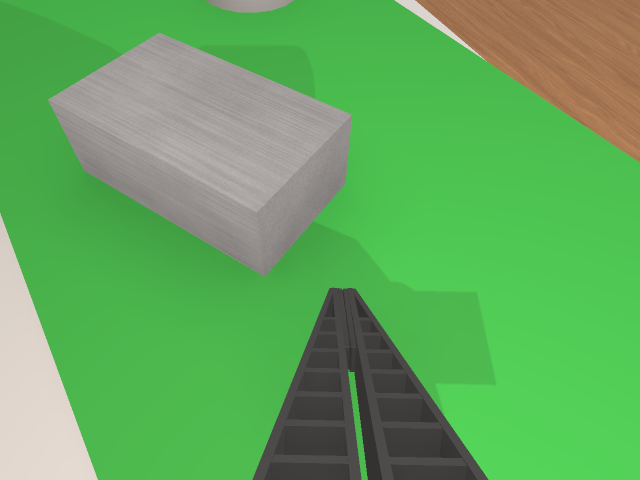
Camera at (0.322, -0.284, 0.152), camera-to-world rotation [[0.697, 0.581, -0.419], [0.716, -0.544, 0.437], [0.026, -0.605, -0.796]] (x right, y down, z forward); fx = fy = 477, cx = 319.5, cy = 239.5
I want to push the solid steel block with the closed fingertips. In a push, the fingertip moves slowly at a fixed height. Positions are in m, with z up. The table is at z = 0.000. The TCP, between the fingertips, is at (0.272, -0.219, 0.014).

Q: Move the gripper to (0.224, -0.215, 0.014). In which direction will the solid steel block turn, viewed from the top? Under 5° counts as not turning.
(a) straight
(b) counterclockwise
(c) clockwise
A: a

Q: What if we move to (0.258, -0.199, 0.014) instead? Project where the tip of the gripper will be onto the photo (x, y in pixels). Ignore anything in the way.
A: (354, 239)

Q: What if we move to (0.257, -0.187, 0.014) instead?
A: (373, 221)
